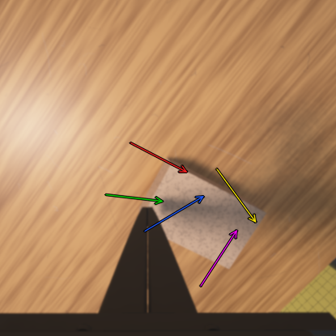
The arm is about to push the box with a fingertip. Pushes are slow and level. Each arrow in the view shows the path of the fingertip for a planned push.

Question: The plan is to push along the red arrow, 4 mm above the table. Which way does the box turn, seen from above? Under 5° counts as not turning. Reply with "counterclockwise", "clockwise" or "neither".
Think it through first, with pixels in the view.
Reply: The push goes from (130, 142) to (186, 171).
In the view, it goes mostly right.
The center of mass is at (196, 210). Projected to the push's height, it's at (192, 204).
The push's line passes above the center of mass.
Pushing right, above the center of mass, turns it clockwise.
Answer: clockwise
